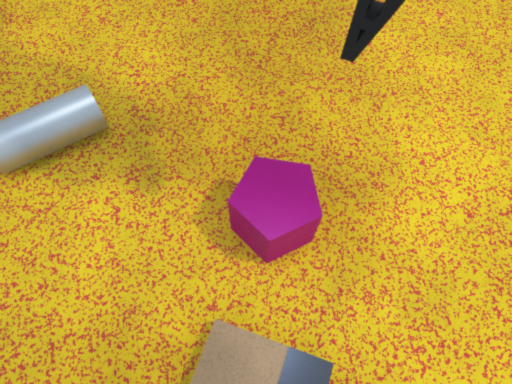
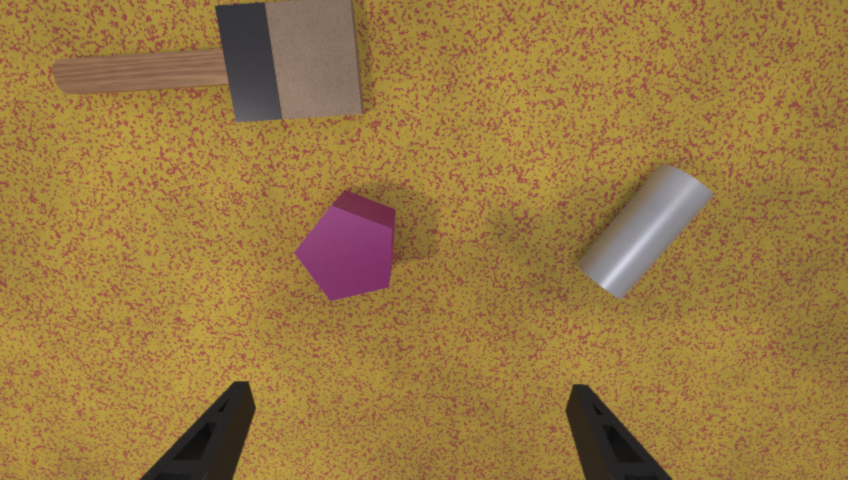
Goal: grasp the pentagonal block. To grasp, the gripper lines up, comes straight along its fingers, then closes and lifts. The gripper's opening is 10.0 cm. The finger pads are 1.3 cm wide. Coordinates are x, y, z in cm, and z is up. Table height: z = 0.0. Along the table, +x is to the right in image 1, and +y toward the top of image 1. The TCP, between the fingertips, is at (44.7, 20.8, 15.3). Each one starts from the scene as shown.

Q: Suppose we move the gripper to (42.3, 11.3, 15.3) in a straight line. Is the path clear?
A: Yes.

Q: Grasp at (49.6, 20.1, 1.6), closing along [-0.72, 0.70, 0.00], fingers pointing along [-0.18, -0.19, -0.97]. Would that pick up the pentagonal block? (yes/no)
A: no

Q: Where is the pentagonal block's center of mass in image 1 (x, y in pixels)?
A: (274, 209)

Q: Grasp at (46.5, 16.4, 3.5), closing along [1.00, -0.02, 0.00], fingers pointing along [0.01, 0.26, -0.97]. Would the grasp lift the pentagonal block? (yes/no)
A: no

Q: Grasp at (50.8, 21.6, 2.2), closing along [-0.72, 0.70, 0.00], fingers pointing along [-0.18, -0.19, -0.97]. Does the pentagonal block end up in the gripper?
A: No

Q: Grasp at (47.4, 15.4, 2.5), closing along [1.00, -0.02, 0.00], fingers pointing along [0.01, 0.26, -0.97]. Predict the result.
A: A finger catches its edge, and pushes it aside.

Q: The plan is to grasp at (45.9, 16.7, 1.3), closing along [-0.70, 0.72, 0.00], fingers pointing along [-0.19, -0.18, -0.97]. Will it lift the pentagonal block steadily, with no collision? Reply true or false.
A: true

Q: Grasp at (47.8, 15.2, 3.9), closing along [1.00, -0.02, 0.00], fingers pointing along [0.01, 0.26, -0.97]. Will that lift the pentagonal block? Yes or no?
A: No

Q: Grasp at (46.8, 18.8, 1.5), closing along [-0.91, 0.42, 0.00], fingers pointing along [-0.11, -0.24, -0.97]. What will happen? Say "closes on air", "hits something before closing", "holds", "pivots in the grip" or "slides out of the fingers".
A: holds

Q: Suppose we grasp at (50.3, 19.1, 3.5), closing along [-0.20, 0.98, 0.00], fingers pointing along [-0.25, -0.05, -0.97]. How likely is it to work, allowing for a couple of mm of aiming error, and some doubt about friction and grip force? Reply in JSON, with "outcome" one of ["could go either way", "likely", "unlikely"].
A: {"outcome": "could go either way"}
